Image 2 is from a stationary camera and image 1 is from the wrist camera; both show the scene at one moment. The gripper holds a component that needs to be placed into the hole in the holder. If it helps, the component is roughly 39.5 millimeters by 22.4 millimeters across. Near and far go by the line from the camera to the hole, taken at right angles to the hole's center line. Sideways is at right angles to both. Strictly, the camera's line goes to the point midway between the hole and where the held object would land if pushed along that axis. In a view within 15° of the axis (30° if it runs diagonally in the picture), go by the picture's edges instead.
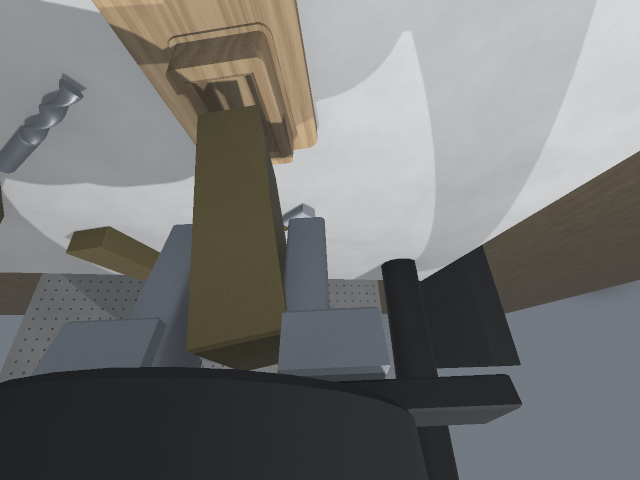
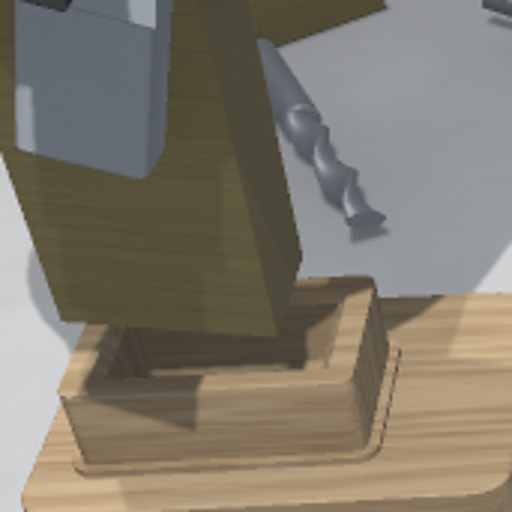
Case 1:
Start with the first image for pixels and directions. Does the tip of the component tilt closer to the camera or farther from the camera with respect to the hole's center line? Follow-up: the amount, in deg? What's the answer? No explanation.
9° farther

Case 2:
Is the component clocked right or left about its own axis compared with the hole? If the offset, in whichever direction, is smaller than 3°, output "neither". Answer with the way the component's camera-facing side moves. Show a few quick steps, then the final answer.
Across its tip, its midline runs from (218, 153) to (265, 145)
Matched to the hole, that would run from (219, 155) to (264, 144)
So it's rolled about 5° right
Answer: right

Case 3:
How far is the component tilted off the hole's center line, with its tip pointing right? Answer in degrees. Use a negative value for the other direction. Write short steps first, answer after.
Tip at (242, 149)
50 mm back along its center line: (250, 244)
If it were straight, that would be at (230, 253)
The difference has a component of 17.9 px right
At about 2.92 px/mm, that's 17.9 / 2.92 = 6.1 mm
Its back end leans asin(6.1 / 50) = 7° that way, so its tip points left
Answer: -7

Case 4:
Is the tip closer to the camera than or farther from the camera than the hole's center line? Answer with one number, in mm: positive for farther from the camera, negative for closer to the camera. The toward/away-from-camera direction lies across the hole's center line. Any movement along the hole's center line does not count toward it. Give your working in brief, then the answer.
The first image: tip at (242, 149), hole at (240, 125)
The second image: tip at (186, 291), hole at (222, 333)
Let g be the gap along the axis, d the offset away from the first image's camera, and s the offset to the right in the first image
s ≈ 2.0 mm
In the first image it looks 9.7 mm out along the axis: 0.68 g + 0.73 d - 0.01 s = 9.7
In the second image it looks -4.1 mm across the axis (right is positive): -0.7 d - 0.71 s = -4.1
Solving: g = 10.2 mm, d = 3.8 mm
Answer: 3.8
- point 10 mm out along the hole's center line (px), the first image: (238, 142)
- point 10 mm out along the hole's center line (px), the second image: (209, 290)
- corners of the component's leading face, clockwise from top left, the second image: (99, 247), (298, 262), (275, 337), (68, 322)
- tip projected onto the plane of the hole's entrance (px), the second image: (199, 334)
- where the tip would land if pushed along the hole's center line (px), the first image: (244, 133)
